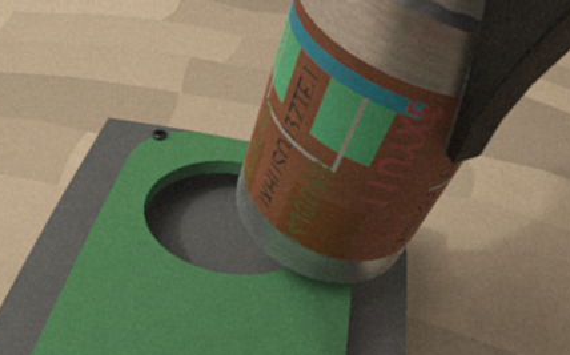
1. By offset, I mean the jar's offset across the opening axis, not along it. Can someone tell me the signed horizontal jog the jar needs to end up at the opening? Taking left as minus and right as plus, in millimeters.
-20.4 mm

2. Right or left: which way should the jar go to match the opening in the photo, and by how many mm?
Left, 20.4 mm

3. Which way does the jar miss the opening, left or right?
right

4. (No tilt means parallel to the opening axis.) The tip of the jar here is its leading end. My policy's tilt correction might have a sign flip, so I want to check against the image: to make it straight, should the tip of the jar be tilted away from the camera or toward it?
The tip should be tilted toward the camera.

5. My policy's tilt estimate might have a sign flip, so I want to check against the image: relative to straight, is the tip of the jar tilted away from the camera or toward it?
The tip is tilted away from the camera.

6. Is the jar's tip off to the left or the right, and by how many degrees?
The left, 6.5°

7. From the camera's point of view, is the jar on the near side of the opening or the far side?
The near side.

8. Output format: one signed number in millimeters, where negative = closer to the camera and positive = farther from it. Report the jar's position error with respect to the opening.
-1.0

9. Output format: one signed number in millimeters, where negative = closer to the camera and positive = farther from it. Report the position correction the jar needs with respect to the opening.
1.0
